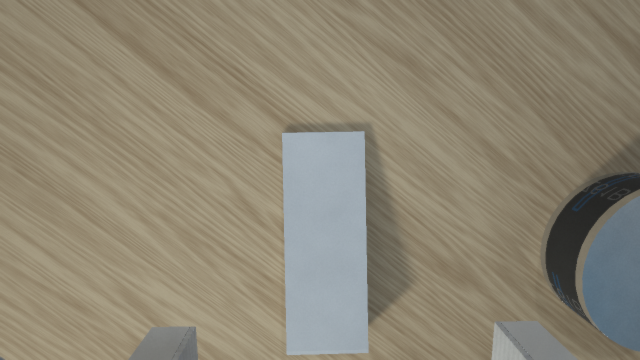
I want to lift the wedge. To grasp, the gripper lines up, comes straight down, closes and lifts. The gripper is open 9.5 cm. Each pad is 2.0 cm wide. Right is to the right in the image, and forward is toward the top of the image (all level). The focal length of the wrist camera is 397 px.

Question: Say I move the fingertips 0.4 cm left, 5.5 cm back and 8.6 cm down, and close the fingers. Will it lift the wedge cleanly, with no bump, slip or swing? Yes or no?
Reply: Yes

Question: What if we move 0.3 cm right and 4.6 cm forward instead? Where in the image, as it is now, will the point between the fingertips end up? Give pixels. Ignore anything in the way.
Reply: (357, 213)

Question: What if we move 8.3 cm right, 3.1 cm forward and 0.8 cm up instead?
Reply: (630, 270)
